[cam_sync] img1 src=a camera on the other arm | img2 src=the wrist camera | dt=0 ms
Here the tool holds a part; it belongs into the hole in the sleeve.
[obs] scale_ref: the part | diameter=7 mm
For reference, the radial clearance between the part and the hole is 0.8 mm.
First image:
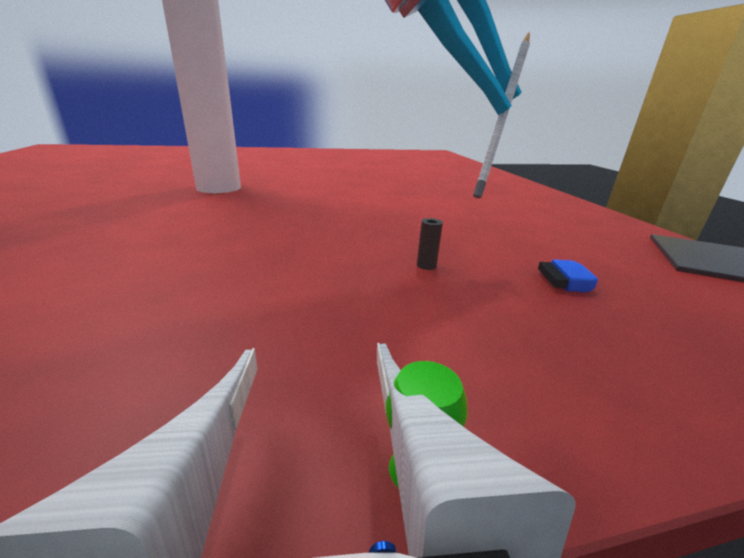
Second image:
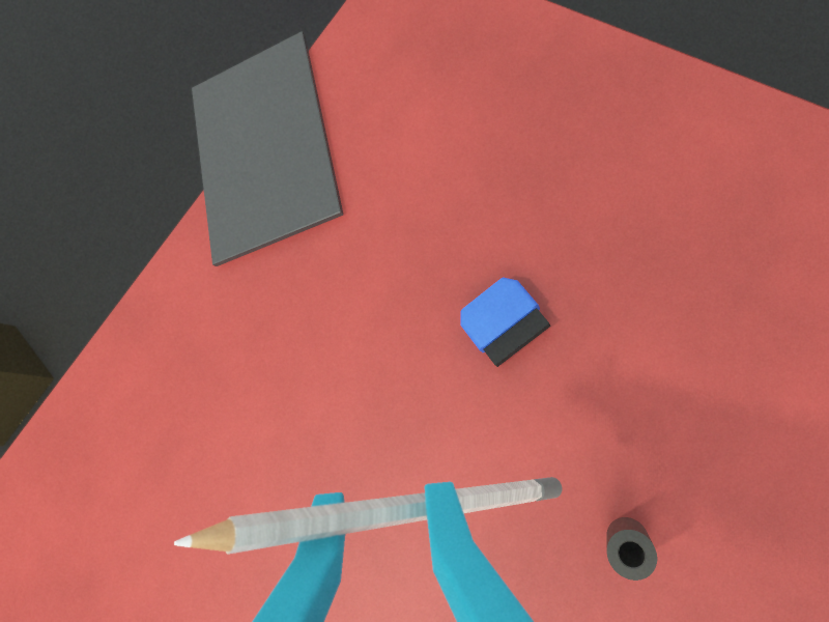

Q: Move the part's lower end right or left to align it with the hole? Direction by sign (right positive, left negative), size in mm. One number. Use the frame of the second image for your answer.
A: +24
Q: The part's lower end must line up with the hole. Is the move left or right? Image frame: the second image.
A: Right
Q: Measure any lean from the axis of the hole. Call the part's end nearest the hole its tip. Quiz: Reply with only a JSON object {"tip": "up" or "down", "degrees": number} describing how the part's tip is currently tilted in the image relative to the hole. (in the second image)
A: {"tip": "up", "degrees": 2}
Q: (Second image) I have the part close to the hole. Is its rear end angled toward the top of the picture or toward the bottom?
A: Bottom
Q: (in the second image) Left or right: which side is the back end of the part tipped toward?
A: Left
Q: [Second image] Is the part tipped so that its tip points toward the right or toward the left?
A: Its tip points toward the right.
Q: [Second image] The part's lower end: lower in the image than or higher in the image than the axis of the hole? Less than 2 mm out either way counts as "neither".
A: Higher
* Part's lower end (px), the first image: x=476, y=197
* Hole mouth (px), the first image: x=432, y=221
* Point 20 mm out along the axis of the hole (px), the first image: x=435, y=196
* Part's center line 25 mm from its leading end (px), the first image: x=486, y=166
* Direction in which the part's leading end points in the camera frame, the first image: [-0.29, 0.96, 0.07]
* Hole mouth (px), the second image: x=631, y=554
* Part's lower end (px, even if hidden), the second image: x=554, y=487
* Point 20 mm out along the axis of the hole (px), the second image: x=634, y=565
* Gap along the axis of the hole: 19 mm
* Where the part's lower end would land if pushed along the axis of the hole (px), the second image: x=559, y=484
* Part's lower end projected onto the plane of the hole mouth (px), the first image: x=472, y=221
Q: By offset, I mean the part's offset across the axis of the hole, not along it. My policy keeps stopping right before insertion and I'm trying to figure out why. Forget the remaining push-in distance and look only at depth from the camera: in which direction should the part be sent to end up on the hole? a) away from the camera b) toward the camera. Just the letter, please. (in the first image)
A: b
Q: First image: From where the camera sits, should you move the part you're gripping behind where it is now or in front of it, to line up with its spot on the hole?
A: In front
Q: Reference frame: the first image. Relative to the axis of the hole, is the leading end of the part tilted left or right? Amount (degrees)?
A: 8 degrees left
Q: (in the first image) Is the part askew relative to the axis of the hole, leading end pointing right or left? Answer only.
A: Left
